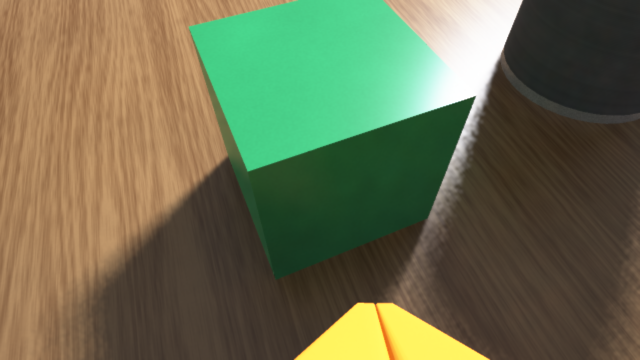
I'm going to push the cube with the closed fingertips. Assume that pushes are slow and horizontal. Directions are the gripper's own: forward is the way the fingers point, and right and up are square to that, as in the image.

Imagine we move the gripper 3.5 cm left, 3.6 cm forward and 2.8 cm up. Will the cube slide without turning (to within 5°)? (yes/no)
no

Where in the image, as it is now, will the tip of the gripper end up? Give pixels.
[238, 165]
